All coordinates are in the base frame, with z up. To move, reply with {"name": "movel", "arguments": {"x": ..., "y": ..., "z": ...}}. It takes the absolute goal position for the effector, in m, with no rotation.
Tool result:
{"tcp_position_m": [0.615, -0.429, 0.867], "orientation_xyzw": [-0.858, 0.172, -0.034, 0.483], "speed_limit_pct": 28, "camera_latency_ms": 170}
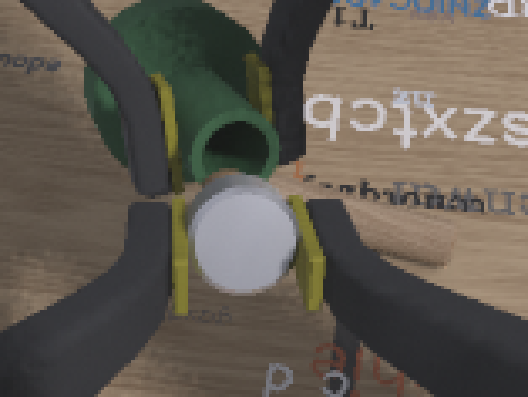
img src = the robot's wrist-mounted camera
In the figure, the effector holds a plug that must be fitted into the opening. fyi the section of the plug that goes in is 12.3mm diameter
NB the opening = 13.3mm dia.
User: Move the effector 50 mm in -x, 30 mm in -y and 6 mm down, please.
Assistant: {"name": "movel", "arguments": {"x": 0.565, "y": -0.459, "z": 0.861}}
